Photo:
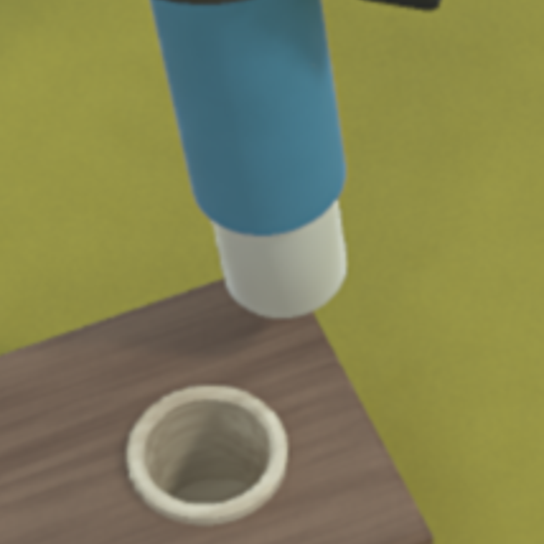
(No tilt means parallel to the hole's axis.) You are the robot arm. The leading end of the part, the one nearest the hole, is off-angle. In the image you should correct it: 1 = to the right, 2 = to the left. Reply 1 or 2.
2
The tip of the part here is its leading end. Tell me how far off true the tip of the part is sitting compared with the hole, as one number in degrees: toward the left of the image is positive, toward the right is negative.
-4°
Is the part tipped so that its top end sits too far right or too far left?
left
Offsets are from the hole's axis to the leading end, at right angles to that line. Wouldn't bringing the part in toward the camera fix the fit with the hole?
Yes
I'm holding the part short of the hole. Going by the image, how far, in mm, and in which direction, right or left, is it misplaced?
10.7 mm, right
